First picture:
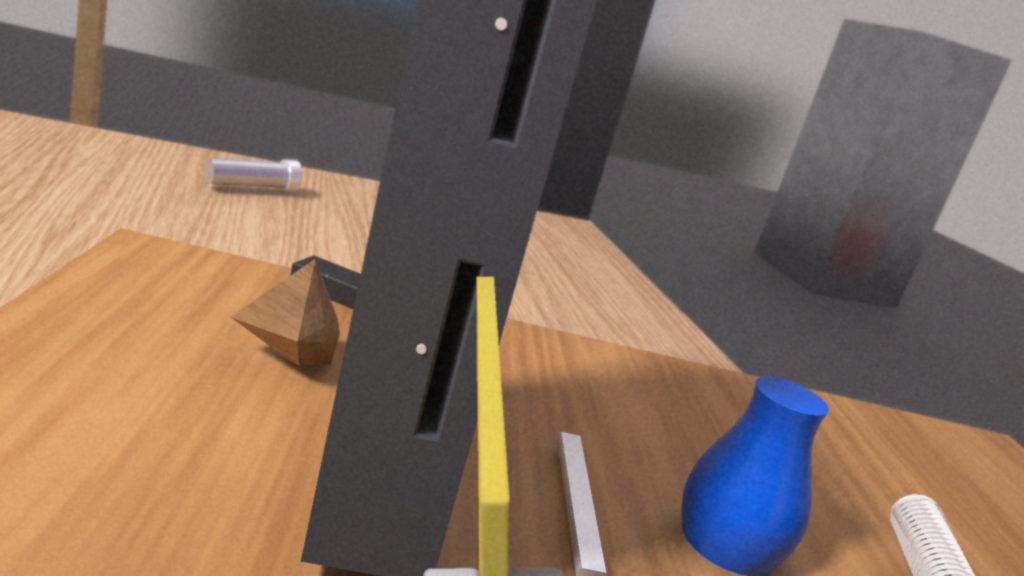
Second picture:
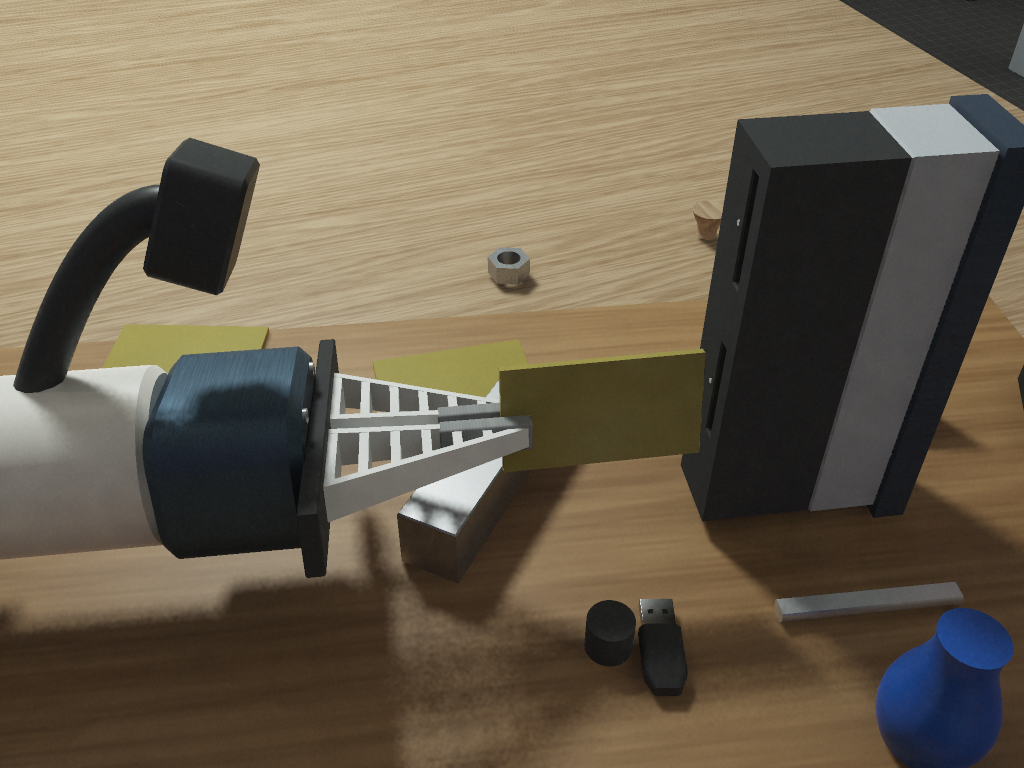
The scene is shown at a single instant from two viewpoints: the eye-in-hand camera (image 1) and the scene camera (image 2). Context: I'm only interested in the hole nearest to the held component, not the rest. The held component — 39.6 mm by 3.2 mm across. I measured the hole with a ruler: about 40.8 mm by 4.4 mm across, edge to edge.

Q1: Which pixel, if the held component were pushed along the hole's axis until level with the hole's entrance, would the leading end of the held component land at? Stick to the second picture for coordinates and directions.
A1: (722, 399)
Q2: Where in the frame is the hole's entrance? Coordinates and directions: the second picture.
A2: (715, 390)
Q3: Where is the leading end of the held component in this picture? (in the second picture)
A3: (701, 401)
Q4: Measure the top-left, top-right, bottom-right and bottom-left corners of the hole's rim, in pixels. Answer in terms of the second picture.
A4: (721, 342), (725, 350), (709, 435), (706, 427)
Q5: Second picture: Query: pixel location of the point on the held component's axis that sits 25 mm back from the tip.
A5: (631, 408)
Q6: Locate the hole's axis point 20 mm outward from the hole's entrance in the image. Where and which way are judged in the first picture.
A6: (444, 401)
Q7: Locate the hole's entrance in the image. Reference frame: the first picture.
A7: (447, 354)
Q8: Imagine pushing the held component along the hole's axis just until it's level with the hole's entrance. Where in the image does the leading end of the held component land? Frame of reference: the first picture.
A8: (485, 352)
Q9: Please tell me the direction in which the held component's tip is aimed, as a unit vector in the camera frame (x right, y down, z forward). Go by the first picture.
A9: [-0.05, -0.36, 0.93]
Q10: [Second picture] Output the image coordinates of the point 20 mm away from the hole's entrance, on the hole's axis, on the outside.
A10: (661, 395)
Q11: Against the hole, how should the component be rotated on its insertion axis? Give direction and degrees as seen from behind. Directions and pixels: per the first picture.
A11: Clockwise 14°
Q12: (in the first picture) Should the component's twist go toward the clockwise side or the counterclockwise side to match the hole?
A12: clockwise
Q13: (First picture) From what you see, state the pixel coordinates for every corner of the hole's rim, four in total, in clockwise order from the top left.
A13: (460, 262), (481, 267), (436, 438), (416, 434)
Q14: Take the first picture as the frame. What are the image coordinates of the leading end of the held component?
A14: (485, 369)
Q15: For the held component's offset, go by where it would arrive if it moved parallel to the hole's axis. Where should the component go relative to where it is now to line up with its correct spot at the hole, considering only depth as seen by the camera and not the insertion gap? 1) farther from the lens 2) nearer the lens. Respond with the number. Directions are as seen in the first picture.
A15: 1
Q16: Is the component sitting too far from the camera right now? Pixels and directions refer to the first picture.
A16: No
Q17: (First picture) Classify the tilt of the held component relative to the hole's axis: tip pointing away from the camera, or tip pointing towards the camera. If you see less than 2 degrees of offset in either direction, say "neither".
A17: neither
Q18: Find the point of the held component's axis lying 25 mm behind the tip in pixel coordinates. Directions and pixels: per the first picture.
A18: (487, 435)
